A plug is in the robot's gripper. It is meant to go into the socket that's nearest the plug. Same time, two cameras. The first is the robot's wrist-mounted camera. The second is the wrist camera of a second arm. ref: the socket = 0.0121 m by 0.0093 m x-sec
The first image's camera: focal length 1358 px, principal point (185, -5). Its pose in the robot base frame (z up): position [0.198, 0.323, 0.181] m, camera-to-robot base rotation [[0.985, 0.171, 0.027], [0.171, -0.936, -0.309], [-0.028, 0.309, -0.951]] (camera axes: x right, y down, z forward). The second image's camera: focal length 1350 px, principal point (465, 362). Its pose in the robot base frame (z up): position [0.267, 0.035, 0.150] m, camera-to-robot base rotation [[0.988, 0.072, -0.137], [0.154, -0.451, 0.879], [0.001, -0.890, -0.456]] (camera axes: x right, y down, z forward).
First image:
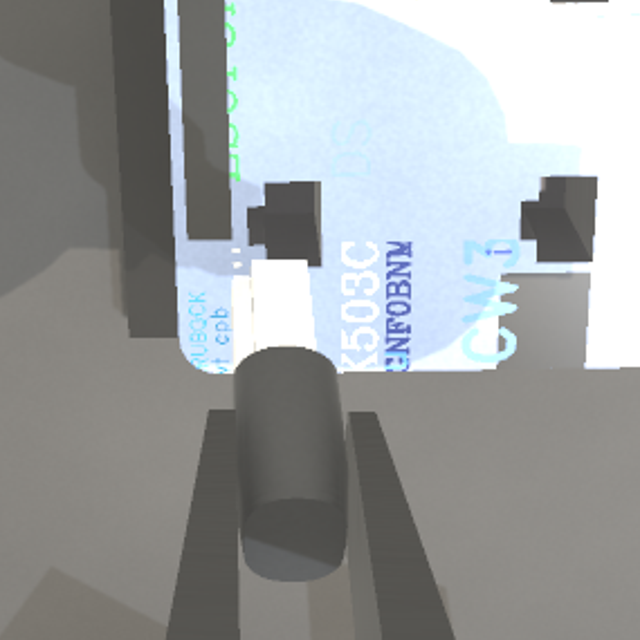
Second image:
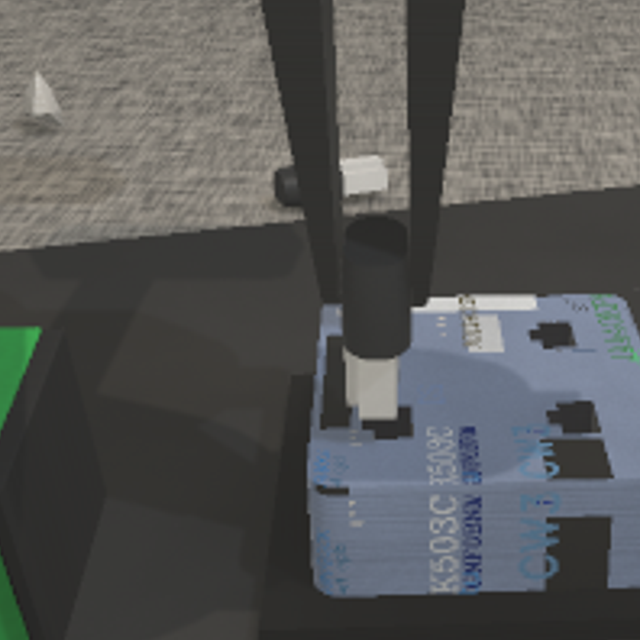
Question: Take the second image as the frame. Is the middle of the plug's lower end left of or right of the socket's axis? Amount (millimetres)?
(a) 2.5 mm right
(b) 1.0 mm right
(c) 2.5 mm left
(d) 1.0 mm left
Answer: c
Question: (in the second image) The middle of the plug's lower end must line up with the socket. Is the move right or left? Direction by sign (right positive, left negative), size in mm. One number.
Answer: 2.5
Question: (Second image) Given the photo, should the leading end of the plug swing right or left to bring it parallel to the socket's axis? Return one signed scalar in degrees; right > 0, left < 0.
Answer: 1
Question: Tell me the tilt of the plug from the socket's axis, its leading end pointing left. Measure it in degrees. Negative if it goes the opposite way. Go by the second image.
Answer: 1
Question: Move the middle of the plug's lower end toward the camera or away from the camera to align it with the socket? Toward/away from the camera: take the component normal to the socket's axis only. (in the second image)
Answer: away
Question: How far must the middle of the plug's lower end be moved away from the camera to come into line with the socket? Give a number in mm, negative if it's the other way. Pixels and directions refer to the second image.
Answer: 4.9
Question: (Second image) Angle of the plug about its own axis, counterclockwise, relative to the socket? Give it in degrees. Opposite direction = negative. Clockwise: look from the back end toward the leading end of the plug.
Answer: -2
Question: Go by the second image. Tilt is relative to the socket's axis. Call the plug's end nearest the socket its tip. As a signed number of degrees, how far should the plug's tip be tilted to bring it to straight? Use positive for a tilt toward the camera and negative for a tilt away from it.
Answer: +15°
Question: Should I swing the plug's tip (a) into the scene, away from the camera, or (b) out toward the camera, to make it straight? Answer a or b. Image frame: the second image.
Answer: b
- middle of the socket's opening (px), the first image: (293, 225)
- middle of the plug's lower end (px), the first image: (277, 293)
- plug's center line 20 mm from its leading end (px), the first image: (286, 426)
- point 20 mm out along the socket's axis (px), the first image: (301, 309)
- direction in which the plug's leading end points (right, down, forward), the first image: [0.00, -0.54, 0.84]
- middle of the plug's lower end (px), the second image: (378, 396)
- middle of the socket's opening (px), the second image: (393, 422)
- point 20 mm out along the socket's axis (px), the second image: (390, 323)
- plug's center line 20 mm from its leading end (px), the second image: (377, 309)
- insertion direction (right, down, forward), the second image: [0.00, 0.89, 0.46]
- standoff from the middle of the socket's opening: 8.1 mm
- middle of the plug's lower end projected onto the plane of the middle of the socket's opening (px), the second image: (380, 436)
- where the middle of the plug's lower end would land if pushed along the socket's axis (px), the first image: (274, 260)
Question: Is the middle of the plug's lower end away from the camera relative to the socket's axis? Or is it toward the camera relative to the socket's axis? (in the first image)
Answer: away
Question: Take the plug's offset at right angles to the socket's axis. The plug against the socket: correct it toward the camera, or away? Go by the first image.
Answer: toward the camera
